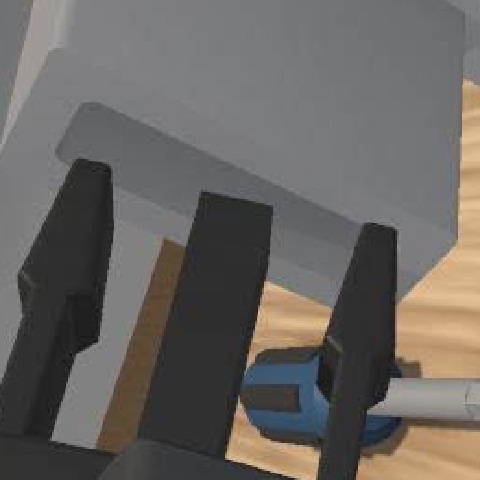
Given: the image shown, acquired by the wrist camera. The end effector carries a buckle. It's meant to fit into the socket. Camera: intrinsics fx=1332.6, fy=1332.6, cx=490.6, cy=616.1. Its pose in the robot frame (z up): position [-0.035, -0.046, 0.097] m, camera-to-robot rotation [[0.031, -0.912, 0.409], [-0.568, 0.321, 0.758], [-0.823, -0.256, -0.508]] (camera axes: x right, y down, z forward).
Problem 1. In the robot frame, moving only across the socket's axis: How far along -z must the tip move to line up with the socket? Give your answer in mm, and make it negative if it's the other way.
1

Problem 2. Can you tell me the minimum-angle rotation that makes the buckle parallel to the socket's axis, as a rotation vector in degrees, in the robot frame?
[0, -5, 0]

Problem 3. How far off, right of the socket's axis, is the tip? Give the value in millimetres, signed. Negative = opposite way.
0

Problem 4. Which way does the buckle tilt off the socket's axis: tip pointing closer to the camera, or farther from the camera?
farther

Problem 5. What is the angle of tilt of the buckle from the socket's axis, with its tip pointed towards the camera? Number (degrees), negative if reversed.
-2

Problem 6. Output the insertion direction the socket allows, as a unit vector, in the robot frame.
[1.00, 0.02, 0.00]

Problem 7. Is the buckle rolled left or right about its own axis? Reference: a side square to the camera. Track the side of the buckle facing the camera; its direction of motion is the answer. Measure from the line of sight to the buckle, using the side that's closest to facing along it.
left

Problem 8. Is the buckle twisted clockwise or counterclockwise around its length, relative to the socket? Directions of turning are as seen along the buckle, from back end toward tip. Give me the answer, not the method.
counterclockwise

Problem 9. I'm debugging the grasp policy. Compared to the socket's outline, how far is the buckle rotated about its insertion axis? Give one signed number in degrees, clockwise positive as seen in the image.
-23°

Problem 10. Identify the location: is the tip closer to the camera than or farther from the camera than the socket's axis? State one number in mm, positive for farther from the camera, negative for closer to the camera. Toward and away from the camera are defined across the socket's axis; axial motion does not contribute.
-2

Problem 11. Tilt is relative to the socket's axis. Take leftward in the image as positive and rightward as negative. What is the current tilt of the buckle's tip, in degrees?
-5°

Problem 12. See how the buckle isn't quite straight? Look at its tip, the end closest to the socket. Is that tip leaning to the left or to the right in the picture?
Right
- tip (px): (236, 226)
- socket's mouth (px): (235, 203)
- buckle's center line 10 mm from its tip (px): (209, 338)
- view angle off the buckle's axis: 48°
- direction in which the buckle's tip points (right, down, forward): [0.09, -0.88, 0.47]
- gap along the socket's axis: 4 mm
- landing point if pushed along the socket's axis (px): (242, 181)
